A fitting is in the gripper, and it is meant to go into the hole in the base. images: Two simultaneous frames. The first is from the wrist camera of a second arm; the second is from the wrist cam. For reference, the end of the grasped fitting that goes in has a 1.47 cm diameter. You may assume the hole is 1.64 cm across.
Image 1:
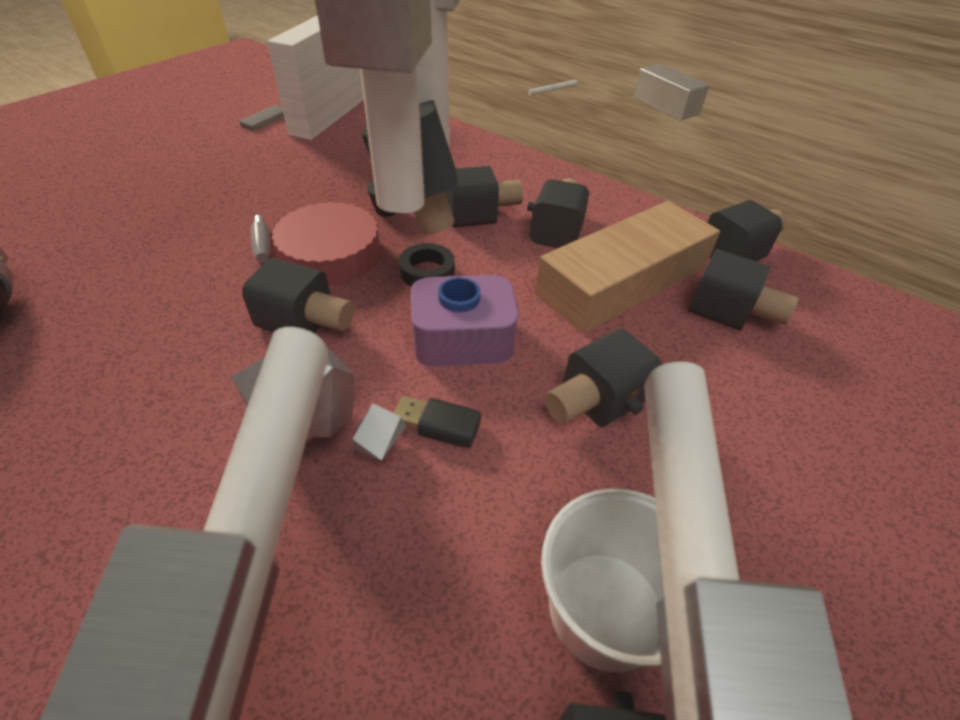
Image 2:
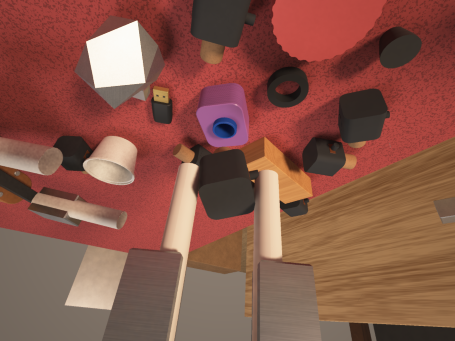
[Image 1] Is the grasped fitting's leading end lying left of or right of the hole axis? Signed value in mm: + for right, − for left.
-9

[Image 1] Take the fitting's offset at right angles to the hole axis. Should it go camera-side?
Yes.

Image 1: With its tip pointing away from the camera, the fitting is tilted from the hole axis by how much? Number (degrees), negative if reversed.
-12

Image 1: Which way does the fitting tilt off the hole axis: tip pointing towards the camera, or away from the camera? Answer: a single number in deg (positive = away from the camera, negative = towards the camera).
-12

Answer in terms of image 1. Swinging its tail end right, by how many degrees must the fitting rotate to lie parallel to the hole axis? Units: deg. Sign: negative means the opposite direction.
18

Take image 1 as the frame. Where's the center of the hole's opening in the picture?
[459, 289]

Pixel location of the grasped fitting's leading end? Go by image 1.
[438, 226]

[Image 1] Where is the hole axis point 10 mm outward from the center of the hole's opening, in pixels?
[459, 272]

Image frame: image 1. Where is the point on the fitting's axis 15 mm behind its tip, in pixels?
[425, 192]

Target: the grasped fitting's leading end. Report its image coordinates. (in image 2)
[223, 155]

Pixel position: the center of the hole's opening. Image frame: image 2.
[224, 130]

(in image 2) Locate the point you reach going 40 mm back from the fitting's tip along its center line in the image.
[227, 194]

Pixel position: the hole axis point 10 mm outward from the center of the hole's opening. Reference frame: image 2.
[223, 140]

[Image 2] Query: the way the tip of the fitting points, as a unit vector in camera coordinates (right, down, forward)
[-0.06, -0.61, 0.79]

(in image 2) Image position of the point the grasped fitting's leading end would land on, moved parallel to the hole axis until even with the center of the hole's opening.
[226, 122]

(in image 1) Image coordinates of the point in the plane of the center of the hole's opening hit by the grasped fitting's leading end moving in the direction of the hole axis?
[439, 285]
